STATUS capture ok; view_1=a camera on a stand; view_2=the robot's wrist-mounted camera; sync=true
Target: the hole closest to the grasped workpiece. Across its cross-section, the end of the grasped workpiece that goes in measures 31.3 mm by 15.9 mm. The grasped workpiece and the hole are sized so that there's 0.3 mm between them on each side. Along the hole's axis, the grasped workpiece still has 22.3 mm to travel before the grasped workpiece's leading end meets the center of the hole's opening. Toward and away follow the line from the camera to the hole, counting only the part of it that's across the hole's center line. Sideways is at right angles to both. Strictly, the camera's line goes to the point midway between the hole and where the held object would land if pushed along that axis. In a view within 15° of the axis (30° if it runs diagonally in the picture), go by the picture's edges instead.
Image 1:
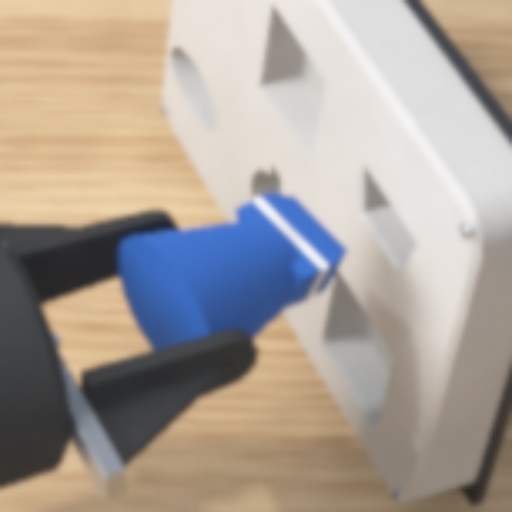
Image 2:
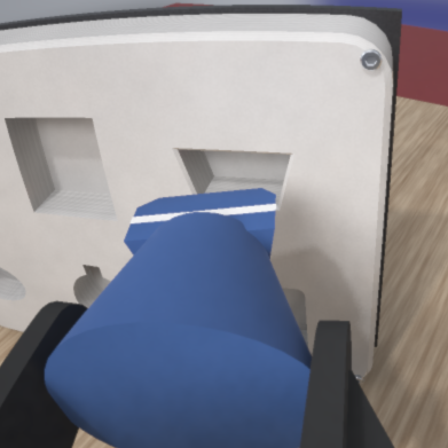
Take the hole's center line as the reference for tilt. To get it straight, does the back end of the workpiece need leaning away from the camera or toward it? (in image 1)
Away from the camera
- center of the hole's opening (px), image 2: (234, 180)
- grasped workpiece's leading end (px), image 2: (214, 215)
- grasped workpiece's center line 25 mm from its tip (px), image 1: (246, 272)
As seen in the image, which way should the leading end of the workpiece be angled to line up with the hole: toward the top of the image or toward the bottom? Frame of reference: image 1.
bottom
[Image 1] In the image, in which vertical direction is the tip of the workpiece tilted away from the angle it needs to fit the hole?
Up
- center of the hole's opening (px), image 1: (384, 223)
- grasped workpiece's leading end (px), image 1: (318, 238)
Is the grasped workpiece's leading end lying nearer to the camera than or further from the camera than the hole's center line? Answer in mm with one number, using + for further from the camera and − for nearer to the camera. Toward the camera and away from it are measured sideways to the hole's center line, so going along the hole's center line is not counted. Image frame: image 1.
-4.5
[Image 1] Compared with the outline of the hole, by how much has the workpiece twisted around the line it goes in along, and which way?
Anticlockwise, 4°.
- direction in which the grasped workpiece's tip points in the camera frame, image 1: [0.86, -0.36, 0.37]
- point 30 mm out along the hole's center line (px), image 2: (199, 248)
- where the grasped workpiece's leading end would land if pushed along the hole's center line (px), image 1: (389, 218)
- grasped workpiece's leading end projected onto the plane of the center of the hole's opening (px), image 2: (239, 167)
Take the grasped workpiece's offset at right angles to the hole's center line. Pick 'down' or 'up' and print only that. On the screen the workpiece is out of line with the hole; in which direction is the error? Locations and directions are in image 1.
up
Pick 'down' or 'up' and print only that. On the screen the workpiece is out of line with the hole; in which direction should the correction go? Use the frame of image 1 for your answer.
down
